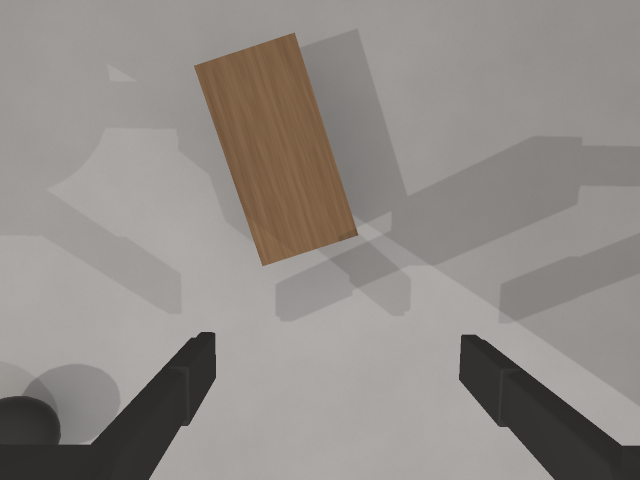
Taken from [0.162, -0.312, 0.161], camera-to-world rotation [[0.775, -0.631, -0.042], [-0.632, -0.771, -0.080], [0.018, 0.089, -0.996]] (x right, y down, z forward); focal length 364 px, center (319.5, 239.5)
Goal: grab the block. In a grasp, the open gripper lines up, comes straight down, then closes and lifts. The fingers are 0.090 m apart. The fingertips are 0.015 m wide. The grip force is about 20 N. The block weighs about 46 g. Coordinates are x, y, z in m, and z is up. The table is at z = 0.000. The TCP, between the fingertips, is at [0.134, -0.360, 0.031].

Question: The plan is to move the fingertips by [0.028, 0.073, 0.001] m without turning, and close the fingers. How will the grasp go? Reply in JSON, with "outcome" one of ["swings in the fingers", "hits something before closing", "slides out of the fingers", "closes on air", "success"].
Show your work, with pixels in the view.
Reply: Open fingertips: [139, 147] and [399, 152]
Their height above the table: 0.032 m
Way in: clear.
Between the pads: nothing. They close 0.004 m short of it.
Answer: {"outcome": "closes on air"}

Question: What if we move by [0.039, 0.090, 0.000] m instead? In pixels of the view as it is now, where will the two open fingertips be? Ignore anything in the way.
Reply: [130, 90] and [392, 95]

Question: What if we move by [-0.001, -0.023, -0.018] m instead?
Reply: [262, 381] and [474, 382]
